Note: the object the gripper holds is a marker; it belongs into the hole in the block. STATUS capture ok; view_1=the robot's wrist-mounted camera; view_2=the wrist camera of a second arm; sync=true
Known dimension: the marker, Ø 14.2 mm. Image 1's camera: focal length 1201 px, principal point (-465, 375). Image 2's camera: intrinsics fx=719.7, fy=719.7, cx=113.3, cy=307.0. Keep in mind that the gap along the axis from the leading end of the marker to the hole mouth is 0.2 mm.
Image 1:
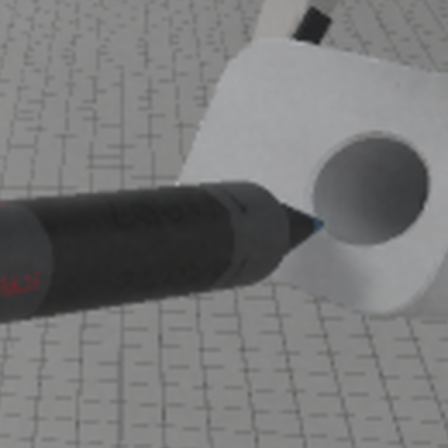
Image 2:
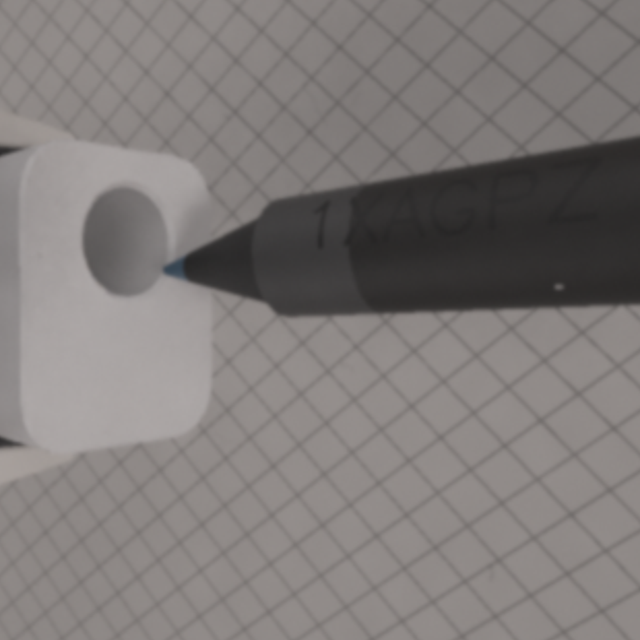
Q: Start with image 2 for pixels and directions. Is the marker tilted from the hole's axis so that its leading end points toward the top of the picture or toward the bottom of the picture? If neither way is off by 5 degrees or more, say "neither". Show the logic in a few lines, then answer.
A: Leading end at (166, 270)
30 mm back along its center line: (372, 249)
If it were straight, that would be at (355, 261)
The difference has a component of 11.2 px toward the top of the picture
At about 9.37 px/mm, that's 11.2 / 9.37 = 1.2 mm
Its tail end leans asin(1.2 / 30) = 2° that way, so its leading end points toward the bottom of the picture
Answer: neither
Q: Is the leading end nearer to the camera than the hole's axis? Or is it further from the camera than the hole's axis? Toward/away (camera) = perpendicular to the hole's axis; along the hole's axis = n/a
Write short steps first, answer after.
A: Image 2: leading end at (166, 270), hole at (131, 241)
Image 1: leading end at (318, 224), hole at (365, 191)
Let g be the gap along the axis, d the offset away from image 2's camera, and s the offset downward in image 2
s ≈ 4.2 mm
In image 2 it looks 4.4 mm out along the axis: 0.63 g + 0.78 d - 0.03 s = 4.4
In image 1 it looks 5.2 mm across the axis (down is positive): 1.0 d - 0.1 s = 5.2
Solving: g = 0.2 mm, d = 5.6 mm
Answer: further
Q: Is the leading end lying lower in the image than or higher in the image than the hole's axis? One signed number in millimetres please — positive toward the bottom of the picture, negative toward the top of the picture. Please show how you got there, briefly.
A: Leading end at (166, 270), hole at (131, 241)
Gap along the axis ≈ 0.2 mm
Pushed straight in, it lands at (164, 270)
Its miss has a component of 31.1 px toward the bottom of the picture
Scale that way ≈ 7.36 px/mm
Offset = 31.1 / 7.36 = 4.2 mm
Answer: +4.2
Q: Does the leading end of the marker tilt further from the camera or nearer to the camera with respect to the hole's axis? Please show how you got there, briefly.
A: Leading end at (166, 270)
30 mm back along its center line: (372, 249)
If it were straight, that would be at (355, 261)
The difference has a component of 19.2 px further from the camera
At about 5.45 px/mm, that's 19.2 / 5.45 = 3.5 mm
Its tail end leans asin(3.5 / 30) = 7° that way, so its leading end points nearer to the camera
Answer: nearer
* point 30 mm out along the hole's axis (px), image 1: (231, 175)
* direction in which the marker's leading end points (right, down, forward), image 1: [0.88, -0.13, 0.46]
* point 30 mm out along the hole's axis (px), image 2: (318, 223)
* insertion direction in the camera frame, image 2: [-0.61, -0.01, 0.79]
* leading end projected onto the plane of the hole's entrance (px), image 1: (319, 224)
